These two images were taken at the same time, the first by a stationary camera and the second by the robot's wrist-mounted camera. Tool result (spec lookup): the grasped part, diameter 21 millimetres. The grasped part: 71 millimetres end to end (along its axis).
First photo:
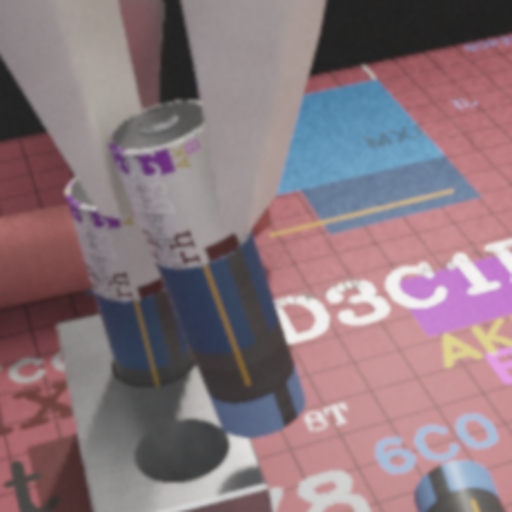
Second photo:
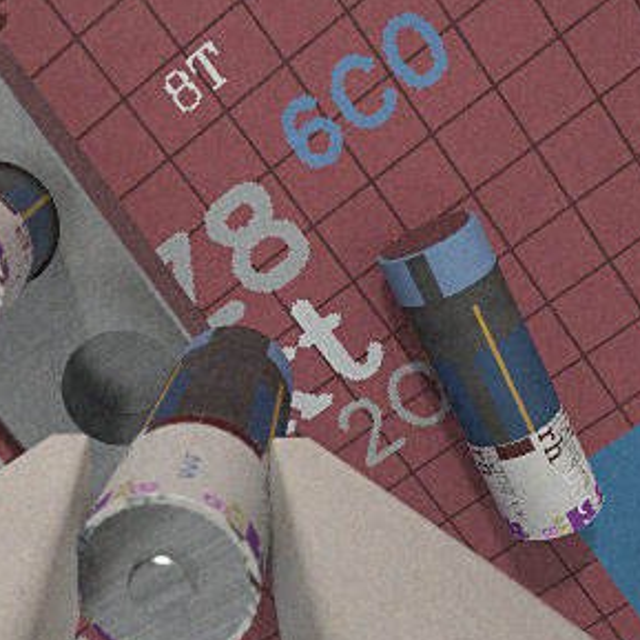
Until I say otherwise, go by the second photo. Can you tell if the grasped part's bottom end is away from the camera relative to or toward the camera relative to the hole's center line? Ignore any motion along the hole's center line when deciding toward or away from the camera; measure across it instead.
Toward

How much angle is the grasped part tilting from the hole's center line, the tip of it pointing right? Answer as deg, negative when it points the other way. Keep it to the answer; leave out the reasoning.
9

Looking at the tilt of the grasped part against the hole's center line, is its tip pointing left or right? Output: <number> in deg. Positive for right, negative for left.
9

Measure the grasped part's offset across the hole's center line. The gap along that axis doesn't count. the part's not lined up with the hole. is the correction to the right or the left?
to the left

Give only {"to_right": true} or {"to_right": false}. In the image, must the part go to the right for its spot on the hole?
{"to_right": false}
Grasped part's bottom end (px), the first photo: (262, 409)
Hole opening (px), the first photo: (182, 450)
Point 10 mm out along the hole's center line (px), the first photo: (174, 418)
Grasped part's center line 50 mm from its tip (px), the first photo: (193, 218)
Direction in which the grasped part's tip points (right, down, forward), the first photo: [0.19, 0.71, 0.68]
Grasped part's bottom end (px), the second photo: (233, 382)
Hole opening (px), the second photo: (121, 389)
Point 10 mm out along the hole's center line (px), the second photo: (118, 406)
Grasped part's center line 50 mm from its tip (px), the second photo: (190, 504)
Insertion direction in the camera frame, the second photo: [0.03, -0.32, 0.95]
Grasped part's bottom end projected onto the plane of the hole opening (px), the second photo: (230, 362)
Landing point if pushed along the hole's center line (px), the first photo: (269, 449)
